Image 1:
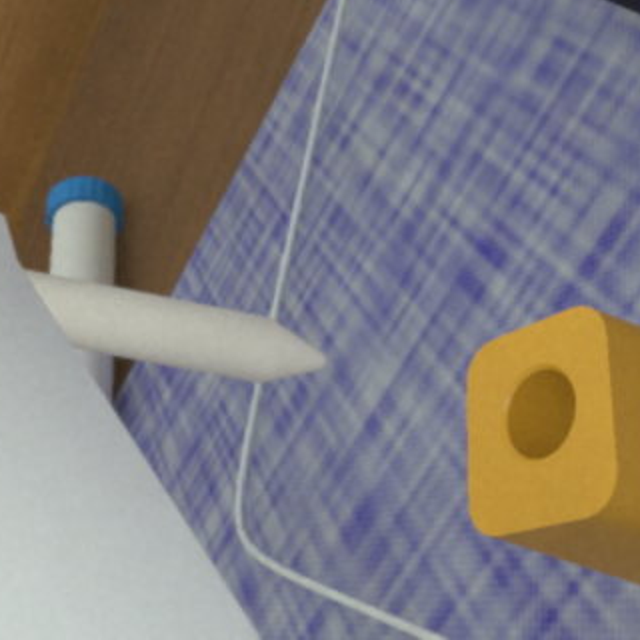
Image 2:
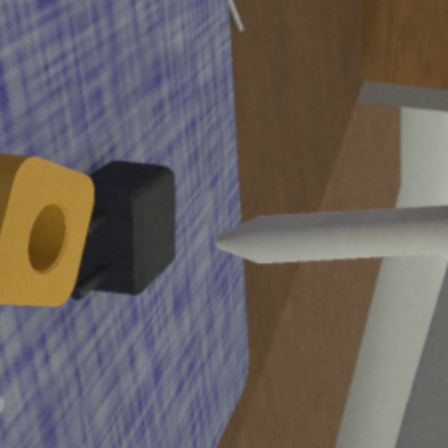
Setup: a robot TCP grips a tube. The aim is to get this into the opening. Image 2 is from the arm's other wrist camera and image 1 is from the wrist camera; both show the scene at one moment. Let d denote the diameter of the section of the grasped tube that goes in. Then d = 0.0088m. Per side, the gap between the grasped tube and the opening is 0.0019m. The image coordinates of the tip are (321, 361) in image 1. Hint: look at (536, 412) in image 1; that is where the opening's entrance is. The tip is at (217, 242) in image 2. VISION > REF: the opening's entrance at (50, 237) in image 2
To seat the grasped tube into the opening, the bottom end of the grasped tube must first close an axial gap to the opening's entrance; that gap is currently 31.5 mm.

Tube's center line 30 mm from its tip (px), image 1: (100, 318)
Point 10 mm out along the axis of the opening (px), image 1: (473, 390)
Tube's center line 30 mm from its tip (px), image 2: (378, 232)
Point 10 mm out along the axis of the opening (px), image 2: (103, 243)
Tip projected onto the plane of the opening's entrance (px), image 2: (47, 223)
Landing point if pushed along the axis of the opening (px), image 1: (523, 431)

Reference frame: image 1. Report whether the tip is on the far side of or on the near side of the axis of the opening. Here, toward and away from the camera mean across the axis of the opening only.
Far side

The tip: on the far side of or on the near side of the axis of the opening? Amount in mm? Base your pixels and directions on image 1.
Far side, 1.3 mm

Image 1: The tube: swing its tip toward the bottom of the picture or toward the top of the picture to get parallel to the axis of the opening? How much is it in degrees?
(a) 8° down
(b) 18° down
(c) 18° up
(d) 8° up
a

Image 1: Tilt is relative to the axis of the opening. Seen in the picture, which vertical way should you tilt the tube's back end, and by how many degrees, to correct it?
Up, 8°

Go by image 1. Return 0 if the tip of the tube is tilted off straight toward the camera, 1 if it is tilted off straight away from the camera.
0

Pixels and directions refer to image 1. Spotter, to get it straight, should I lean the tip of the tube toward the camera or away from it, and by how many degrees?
Away from the camera, 6°

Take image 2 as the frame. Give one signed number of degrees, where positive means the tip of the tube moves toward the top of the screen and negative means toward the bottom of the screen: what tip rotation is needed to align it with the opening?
9

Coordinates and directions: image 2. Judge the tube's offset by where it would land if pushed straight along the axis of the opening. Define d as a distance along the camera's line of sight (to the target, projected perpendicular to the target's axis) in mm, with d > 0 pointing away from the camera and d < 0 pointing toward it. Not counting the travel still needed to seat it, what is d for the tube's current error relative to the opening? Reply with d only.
-1.9
